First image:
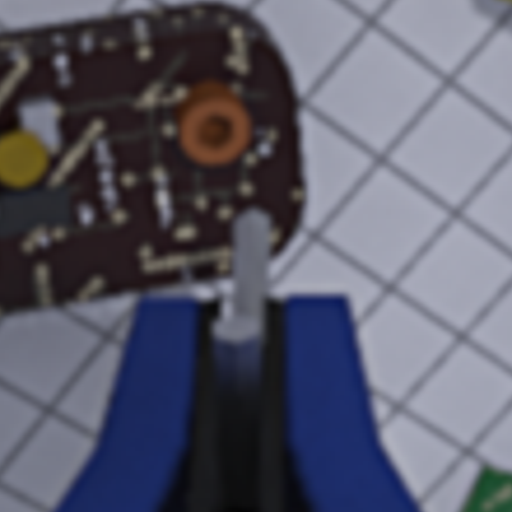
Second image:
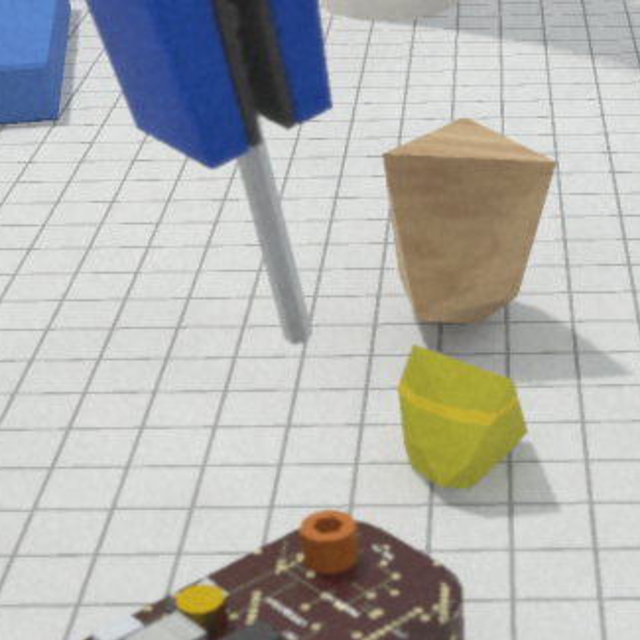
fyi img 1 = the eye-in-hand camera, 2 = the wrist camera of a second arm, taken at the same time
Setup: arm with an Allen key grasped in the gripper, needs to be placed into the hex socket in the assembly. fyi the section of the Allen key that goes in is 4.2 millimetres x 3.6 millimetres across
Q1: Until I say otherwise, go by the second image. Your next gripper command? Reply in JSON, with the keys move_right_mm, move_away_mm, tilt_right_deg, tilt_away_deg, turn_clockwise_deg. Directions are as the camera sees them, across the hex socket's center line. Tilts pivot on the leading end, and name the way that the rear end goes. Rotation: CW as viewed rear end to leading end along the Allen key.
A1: {"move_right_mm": 1.6, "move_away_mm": -1.8, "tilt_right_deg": 7, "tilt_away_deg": 8, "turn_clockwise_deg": -4}
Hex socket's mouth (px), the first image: [215, 132]
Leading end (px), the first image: [252, 225]
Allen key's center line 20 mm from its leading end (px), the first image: [249, 323]
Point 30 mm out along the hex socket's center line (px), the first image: [254, 239]
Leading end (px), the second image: [299, 337]
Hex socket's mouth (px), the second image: [327, 525]
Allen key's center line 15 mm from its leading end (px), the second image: [276, 247]
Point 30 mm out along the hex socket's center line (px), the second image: [311, 351]
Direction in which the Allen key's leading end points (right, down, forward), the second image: [0.13, 0.70, 0.70]
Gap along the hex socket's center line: 31.4 mm
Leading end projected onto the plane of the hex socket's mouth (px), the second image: [317, 519]
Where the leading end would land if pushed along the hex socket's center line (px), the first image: [212, 114]
